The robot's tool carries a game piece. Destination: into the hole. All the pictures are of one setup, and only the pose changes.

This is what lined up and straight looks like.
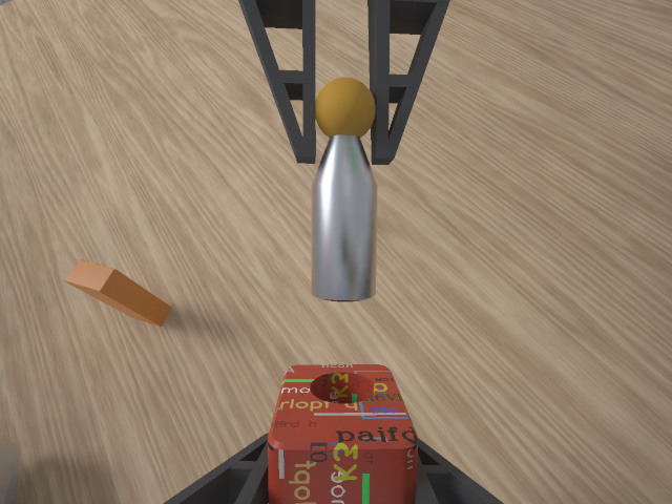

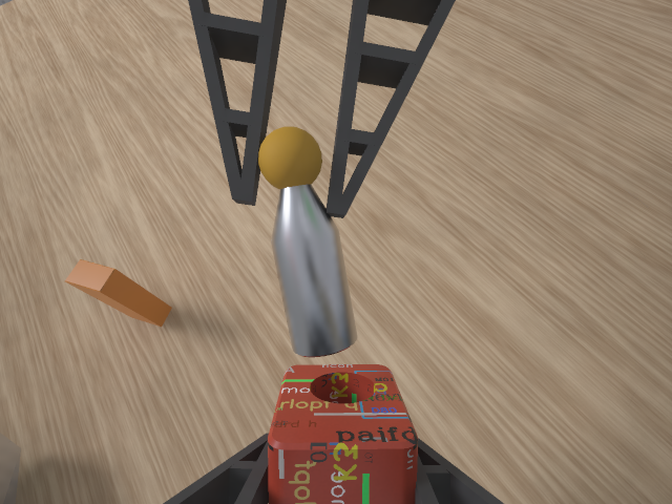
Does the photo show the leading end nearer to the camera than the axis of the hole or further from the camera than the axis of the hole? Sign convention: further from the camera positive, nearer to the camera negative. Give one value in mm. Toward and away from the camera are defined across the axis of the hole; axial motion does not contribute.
-4.3
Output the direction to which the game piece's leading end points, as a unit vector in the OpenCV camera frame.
[0.17, 0.98, 0.13]

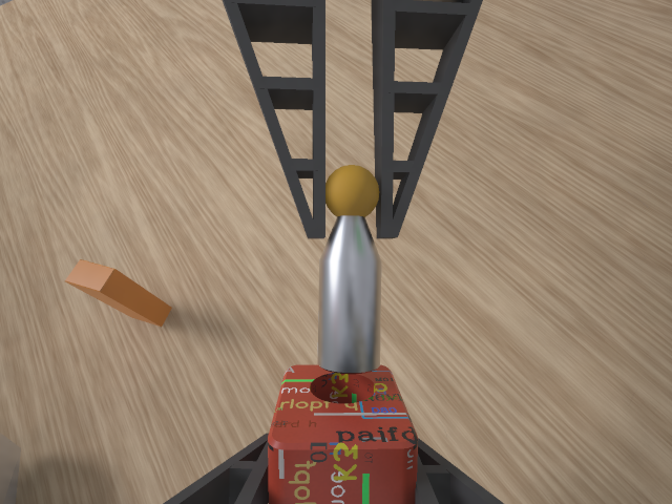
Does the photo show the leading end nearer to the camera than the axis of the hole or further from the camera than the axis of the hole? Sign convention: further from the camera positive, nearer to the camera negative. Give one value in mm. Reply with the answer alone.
1.0
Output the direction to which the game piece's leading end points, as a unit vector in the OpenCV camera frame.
[-0.02, 1.00, -0.01]

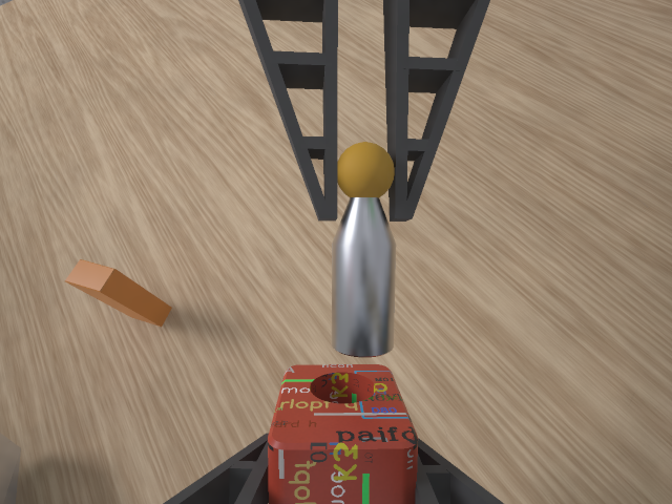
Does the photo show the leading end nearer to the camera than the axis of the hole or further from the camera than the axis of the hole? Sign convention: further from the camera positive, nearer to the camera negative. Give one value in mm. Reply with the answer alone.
2.7
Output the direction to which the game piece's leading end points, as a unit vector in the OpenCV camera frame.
[-0.01, 0.99, 0.11]

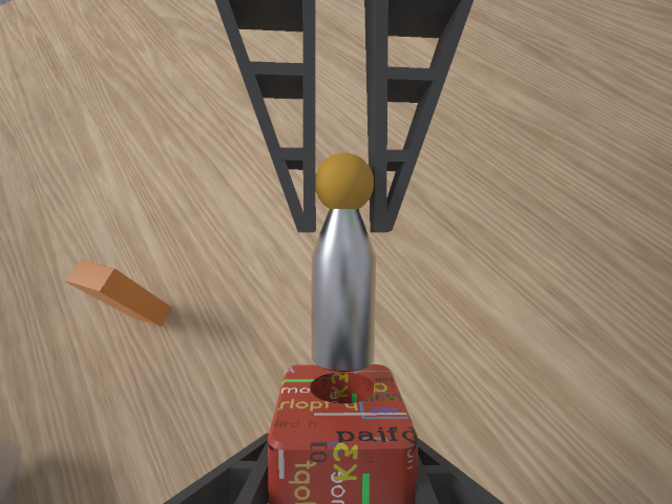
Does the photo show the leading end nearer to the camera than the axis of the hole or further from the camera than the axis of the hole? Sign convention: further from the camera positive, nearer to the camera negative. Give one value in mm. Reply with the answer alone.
0.4
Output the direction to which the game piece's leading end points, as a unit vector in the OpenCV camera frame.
[-0.01, 0.99, 0.11]

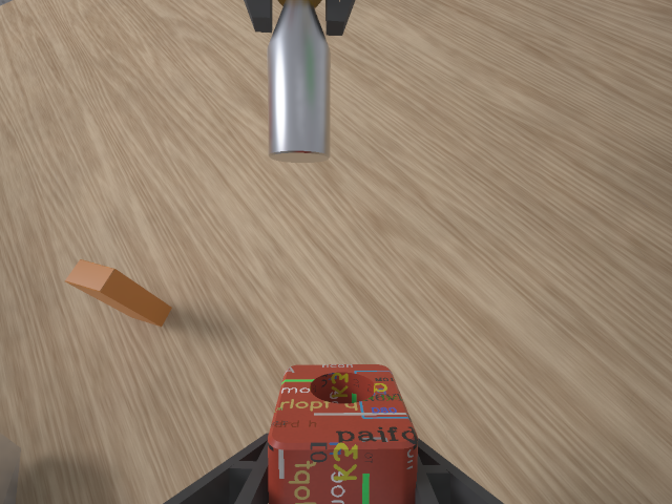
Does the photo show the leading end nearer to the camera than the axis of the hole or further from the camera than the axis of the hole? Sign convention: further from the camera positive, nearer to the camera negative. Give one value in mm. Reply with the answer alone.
10.3
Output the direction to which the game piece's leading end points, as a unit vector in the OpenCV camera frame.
[0.00, 1.00, 0.08]

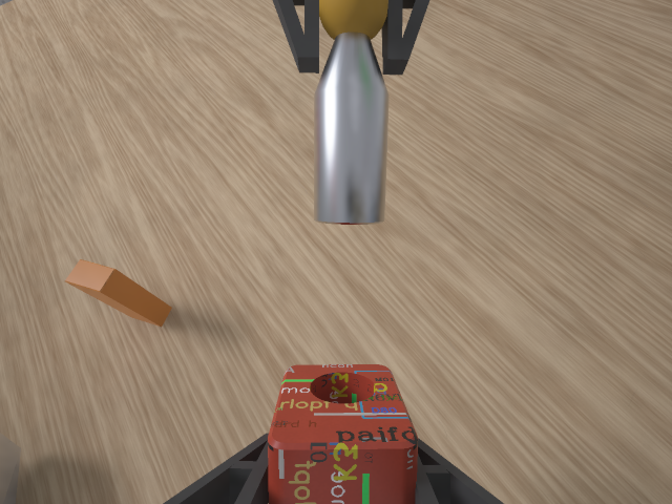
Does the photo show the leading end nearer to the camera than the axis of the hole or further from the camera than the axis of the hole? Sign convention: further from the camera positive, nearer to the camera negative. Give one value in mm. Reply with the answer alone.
-7.5
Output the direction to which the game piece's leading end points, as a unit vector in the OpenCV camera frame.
[-0.01, 0.98, 0.18]

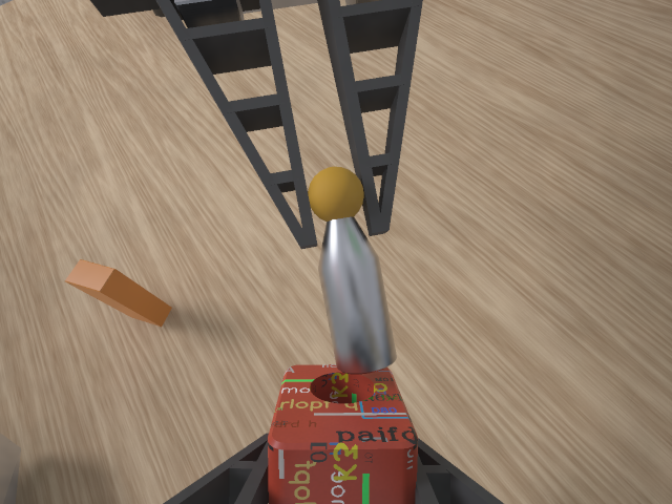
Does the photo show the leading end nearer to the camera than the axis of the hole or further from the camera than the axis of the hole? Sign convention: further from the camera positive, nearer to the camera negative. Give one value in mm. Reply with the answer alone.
3.6
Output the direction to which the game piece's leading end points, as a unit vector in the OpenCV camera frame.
[0.18, 0.98, 0.05]
